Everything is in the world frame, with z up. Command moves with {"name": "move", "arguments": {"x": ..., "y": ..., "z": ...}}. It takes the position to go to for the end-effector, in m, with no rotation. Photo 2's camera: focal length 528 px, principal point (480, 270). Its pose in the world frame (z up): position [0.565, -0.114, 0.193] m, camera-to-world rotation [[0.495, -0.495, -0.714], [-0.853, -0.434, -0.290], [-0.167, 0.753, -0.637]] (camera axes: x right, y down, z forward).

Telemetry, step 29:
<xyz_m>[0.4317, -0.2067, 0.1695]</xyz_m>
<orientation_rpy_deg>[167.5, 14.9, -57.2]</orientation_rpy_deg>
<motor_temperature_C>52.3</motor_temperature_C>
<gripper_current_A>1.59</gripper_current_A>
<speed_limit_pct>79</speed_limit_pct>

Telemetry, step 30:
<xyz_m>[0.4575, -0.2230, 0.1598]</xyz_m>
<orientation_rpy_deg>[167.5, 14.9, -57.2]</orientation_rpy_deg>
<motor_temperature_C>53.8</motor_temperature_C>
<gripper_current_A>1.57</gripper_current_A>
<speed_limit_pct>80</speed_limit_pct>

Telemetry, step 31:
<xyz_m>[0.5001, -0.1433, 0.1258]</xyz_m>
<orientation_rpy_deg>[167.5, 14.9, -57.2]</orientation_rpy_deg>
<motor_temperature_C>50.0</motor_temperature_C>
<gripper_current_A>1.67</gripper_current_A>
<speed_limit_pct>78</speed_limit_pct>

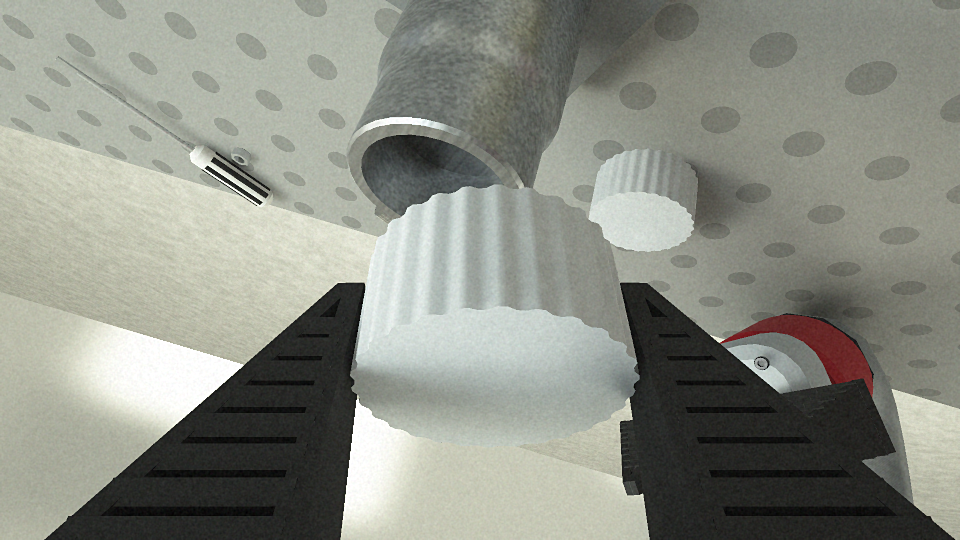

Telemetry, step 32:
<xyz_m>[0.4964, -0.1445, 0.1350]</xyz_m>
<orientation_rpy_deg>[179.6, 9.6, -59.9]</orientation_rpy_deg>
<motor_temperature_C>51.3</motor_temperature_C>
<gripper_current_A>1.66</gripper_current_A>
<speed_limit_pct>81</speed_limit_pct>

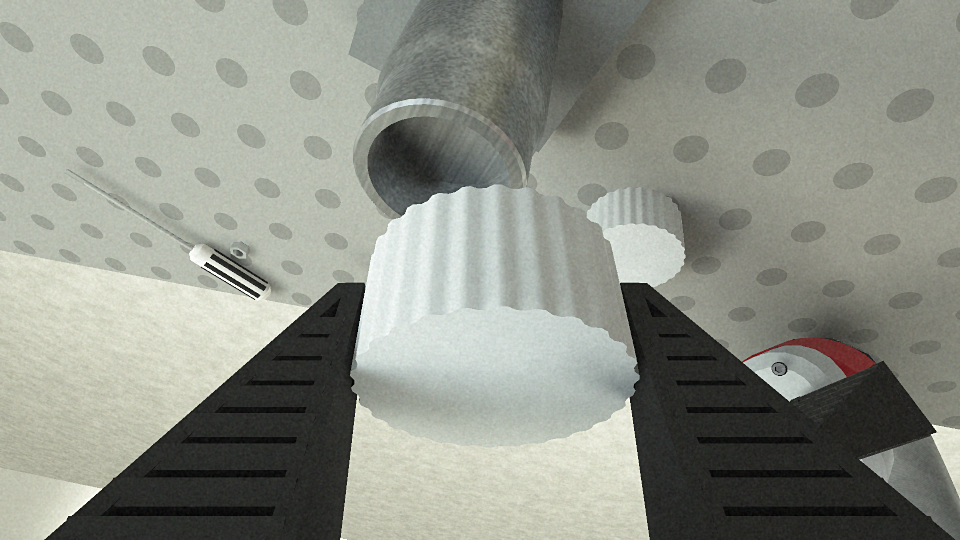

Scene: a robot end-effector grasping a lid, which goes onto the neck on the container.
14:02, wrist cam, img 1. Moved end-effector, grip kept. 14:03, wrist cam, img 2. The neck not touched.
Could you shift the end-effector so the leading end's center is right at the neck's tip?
{"name": "move", "arguments": {"x": 0.4868, "y": -0.1309, "z": 0.1075}}
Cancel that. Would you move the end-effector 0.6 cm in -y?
{"name": "move", "arguments": {"x": 0.4964, "y": -0.1505, "z": 0.1350}}
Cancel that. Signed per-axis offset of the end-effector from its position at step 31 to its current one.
[-0.0037, -0.0012, 0.0092]
